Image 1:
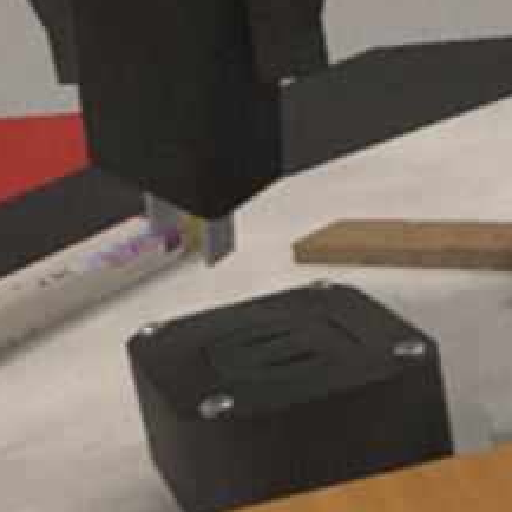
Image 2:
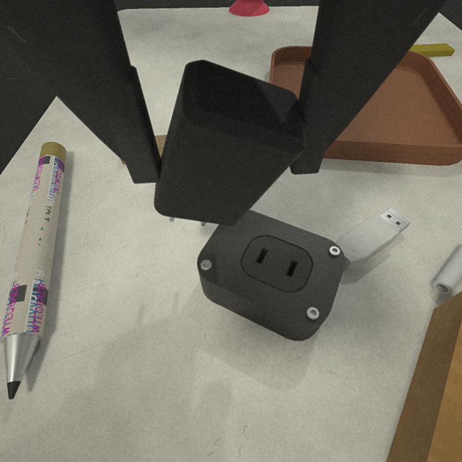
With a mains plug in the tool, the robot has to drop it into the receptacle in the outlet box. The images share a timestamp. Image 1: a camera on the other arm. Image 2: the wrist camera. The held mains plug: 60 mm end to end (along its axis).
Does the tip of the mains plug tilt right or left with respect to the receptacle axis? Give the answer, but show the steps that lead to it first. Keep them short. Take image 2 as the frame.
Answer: Tip at (187, 217)
50 mm back along its center line: (234, 131)
If it were straight, that would be at (160, 96)
The difference has a component of 73.8 px right
At about 3.86 px/mm, that's 73.8 / 3.86 = 19.1 mm
Its upper end leans asin(19.1 / 50) = 22° that way, so its tip points left
So: Left

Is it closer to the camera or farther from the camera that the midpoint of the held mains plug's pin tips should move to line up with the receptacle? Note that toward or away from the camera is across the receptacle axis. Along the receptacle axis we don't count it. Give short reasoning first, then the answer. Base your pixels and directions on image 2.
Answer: Image 2: tip at (187, 217), receptacle at (276, 261)
Image 1: tip at (192, 244), receptacle at (278, 348)
Let g be the gap along the axis, d the offset away from image 2's camera, and s the offset to the right in image 2
s ≈ -35.6 mm
In image 2 it looks 8.8 mm out along the axis: 0.52 g + 0.82 d + 0.26 s = 8.8
In image 1 it looks 20.7 mm out along the axis: 0.95 g + 0.21 d - 0.24 s = 20.7
Solving: g = 9.2 mm, d = 16.2 mm
So: Closer

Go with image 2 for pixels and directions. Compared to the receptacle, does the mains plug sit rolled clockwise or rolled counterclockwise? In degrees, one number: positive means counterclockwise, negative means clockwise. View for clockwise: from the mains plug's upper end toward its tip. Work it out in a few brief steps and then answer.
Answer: Across its tip, its midline runs from (169, 214) to (204, 219)
Matched to the receptacle, that would run from (172, 207) to (201, 227)
So it's rolled about 31° counterclockwise
So: 31

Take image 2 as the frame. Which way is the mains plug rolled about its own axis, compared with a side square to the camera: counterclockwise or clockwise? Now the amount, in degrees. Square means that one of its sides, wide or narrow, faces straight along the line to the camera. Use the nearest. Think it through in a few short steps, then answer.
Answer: Across its tip, its midline runs from (169, 214) to (204, 219)
Square to the camera, that would run from (171, 208) to (202, 225)
So it's rolled about 23° counterclockwise
So: Counterclockwise, 23 degrees

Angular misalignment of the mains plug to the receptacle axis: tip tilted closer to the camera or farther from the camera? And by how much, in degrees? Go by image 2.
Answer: Farther, 11 degrees
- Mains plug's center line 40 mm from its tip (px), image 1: (176, 44)
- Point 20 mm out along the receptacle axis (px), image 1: (253, 223)
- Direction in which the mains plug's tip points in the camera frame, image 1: [-0.08, 0.78, 0.62]
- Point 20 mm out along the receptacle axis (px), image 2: (283, 232)
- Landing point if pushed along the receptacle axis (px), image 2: (190, 231)
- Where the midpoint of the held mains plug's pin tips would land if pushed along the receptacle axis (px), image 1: (202, 295)
